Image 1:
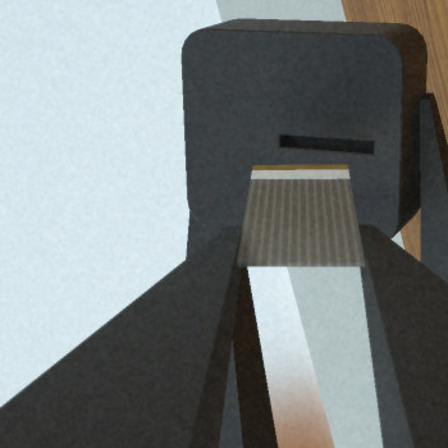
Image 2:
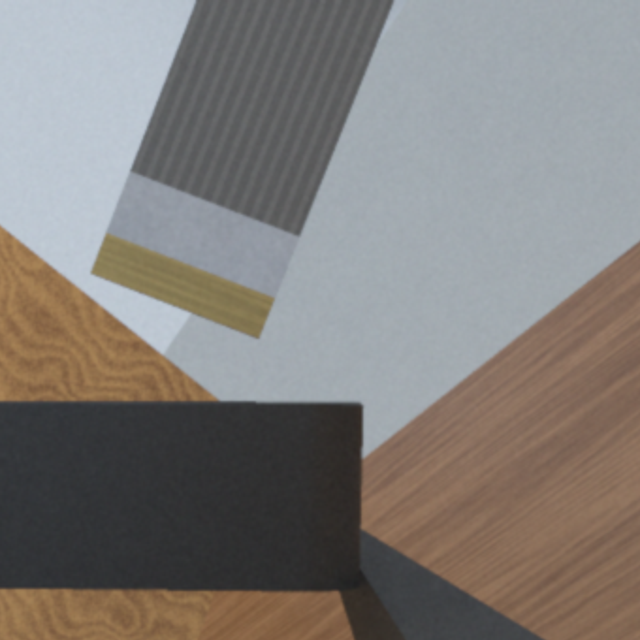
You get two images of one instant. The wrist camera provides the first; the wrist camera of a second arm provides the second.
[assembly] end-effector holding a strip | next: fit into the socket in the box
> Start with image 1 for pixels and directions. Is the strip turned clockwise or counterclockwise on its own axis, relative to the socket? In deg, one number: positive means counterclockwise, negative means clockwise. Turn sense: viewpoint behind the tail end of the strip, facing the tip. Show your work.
Across its tip, its midline runs from (253, 167) to (347, 166)
Matched to the socket, that would run from (253, 167) to (347, 166)
So it's rolled about 0°
Answer: 0

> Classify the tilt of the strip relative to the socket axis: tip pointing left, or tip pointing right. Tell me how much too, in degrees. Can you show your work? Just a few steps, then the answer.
Tip at (300, 167)
50 mm back along its center line: (300, 251)
If it were straight, that would be at (172, 250)
The difference has a component of 119.4 px right
At about 6.66 px/mm, that's 119.4 / 6.66 = 17.9 mm
Its tail end leans asin(17.9 / 50) = 21° that way, so its tip points left
Answer: left, 21 degrees

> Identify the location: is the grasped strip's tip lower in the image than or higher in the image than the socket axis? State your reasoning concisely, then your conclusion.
Tip at (300, 167), socket at (325, 144)
Gap along the axis ≈ 9.0 mm
Pushed straight in, it lands at (317, 155)
Its miss has a component of 11.6 px down in the image
Scale that way ≈ 5.27 px/mm
Offset = 11.6 / 5.27 = 2.2 mm
Answer: lower
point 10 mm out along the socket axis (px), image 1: (306, 157)
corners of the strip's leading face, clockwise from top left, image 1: (253, 165), (347, 164), (347, 169), (253, 169)
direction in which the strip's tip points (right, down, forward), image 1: [0.05, -0.33, 0.94]
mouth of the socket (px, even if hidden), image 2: (188, 403)
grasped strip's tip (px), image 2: (174, 306)
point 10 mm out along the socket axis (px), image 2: (190, 297)
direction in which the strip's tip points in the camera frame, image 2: [-0.36, 0.93, 0.09]
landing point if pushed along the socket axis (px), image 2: (173, 402)
